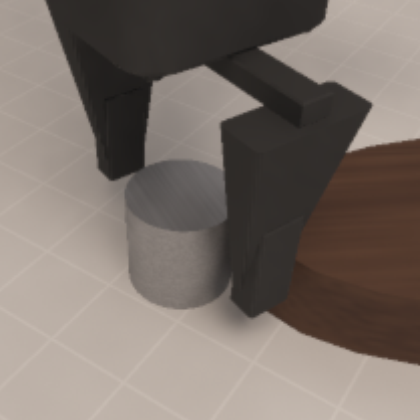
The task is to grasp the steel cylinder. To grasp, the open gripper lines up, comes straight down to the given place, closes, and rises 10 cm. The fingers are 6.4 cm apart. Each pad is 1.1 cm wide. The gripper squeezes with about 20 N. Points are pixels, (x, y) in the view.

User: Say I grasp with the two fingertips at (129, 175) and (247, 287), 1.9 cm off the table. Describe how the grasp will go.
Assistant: It's held firmly, and lifts cleanly.
